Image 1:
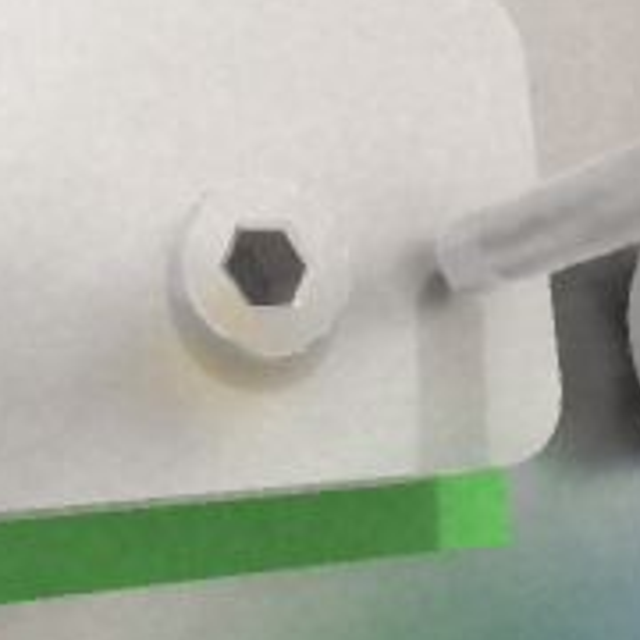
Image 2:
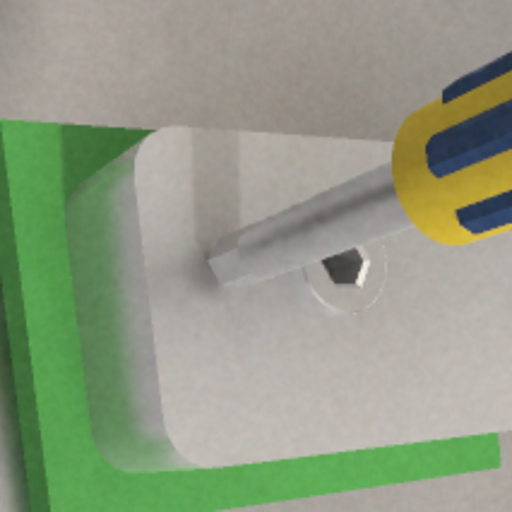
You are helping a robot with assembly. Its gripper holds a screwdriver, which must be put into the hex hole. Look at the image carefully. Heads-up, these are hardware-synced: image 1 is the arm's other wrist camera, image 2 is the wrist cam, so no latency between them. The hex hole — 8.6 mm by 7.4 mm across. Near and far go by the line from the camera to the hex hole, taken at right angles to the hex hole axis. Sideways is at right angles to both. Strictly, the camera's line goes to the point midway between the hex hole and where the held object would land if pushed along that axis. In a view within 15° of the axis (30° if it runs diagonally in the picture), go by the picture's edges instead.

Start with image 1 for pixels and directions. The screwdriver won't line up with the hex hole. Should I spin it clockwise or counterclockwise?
Spin it 6° counterclockwise.
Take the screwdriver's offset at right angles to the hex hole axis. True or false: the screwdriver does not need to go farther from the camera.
True
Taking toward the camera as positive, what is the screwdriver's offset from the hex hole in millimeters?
-21 mm
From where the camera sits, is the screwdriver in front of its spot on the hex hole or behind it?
behind
